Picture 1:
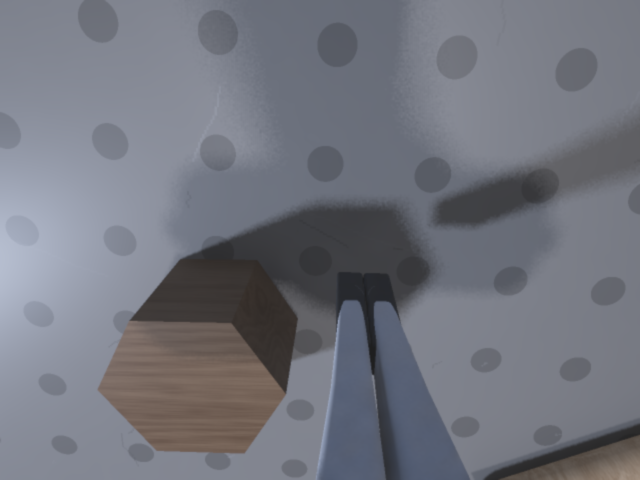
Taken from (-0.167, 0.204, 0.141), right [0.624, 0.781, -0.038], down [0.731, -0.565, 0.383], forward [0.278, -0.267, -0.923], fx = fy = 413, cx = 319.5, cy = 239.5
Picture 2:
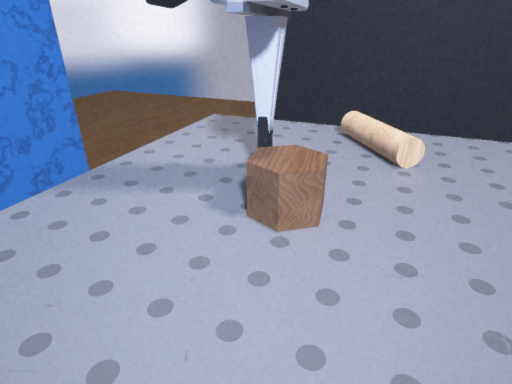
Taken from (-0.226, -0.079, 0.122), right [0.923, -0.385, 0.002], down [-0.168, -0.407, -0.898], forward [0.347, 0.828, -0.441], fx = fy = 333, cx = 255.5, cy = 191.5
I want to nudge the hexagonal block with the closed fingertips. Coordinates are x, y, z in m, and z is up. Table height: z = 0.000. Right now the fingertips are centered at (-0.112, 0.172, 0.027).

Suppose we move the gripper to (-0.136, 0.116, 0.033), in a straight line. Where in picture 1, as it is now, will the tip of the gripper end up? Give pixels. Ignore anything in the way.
(176, 337)

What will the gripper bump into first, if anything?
The hexagonal block

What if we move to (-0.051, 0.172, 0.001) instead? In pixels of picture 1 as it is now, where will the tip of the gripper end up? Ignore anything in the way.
(447, 360)

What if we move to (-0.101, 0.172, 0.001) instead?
(374, 274)
